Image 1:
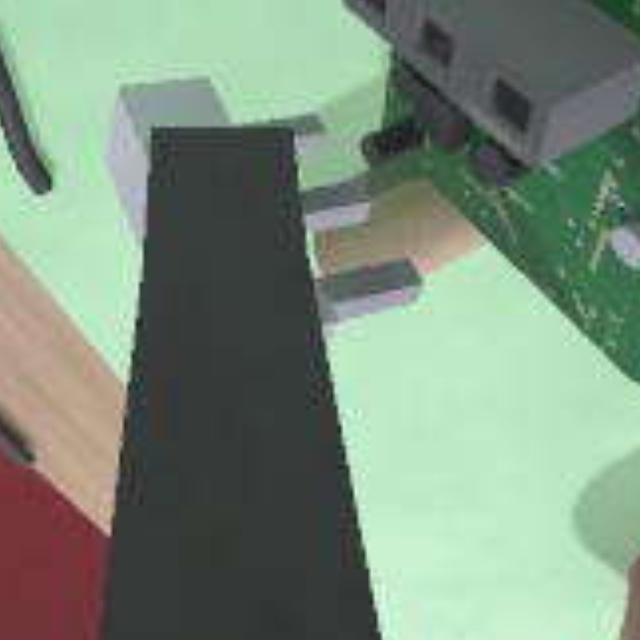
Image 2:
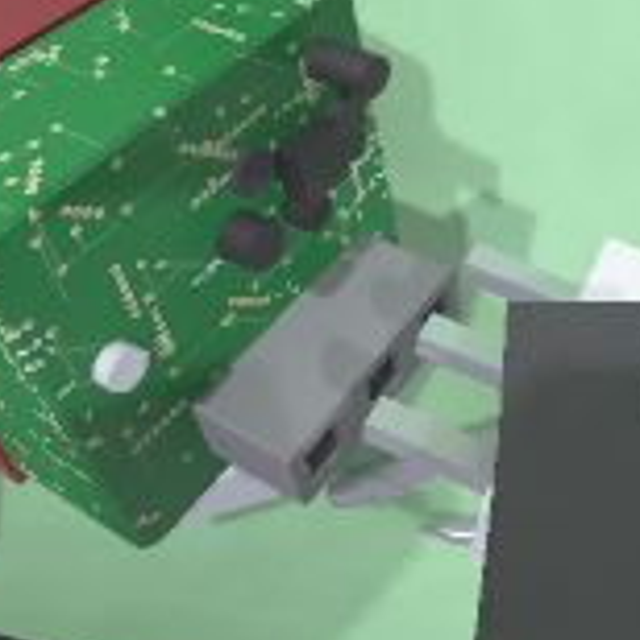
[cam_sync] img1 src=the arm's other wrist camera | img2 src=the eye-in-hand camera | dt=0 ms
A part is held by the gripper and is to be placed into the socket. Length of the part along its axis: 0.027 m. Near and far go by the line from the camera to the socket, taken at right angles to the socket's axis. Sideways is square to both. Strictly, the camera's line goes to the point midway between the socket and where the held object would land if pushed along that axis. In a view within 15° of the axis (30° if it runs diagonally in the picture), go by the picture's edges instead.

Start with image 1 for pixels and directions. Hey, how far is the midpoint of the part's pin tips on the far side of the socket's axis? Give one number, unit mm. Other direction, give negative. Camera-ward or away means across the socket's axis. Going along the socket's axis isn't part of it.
14.0
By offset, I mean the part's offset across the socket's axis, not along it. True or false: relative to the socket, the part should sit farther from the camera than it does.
False
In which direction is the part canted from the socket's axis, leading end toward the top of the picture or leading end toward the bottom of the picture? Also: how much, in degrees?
Down, 13.9°
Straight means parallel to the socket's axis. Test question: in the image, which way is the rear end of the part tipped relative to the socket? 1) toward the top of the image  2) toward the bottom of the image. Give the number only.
1
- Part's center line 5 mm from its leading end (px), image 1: [326, 207]
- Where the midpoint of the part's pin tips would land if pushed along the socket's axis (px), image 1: [427, 166]
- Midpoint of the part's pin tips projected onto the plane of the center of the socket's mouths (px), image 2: [350, 299]
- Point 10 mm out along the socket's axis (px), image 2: [447, 411]
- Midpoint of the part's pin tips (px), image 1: [361, 200]
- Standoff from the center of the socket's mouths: 10.6 mm
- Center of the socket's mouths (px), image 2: [384, 380]
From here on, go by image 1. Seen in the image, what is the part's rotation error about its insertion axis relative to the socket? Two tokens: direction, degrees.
clockwise 2.6
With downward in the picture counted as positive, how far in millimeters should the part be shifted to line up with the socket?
-12.6 mm
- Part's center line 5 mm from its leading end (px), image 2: [463, 350]
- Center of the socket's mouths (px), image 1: [433, 46]
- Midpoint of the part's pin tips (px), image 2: [424, 333]
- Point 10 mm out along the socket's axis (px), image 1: [365, 76]
